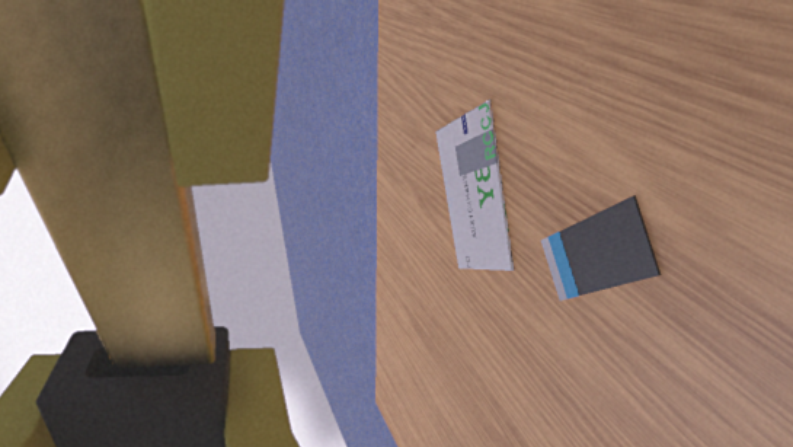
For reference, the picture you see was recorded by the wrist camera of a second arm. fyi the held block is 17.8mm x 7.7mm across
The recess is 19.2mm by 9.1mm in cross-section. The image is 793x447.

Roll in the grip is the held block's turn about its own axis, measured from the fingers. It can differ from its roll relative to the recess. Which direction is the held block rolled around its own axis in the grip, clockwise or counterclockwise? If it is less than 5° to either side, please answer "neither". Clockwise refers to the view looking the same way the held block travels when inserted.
neither

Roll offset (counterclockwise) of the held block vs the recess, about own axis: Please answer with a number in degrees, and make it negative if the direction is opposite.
1

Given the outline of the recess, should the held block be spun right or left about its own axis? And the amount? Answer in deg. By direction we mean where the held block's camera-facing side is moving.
Left, 1°

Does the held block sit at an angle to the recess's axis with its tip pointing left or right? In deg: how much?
Right, 5°

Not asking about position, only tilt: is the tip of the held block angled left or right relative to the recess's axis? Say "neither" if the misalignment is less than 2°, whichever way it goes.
Right

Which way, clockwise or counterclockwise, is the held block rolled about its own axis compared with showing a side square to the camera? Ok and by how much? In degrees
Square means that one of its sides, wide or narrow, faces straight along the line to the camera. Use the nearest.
Clockwise, 18°

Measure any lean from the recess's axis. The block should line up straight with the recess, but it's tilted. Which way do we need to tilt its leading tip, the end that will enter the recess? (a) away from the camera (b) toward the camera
b

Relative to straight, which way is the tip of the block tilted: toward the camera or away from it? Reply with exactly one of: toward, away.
away

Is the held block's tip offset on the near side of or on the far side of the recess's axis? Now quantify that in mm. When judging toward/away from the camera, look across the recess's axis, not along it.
Near side, 3 mm

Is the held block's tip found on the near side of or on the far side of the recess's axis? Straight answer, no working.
Near side
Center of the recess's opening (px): [139, 360]
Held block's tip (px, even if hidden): [165, 350]
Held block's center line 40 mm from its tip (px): [93, 122]
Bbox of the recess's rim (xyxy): [82, 345, 193, 378]
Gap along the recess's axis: 4 mm
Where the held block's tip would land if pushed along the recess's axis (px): [168, 366]
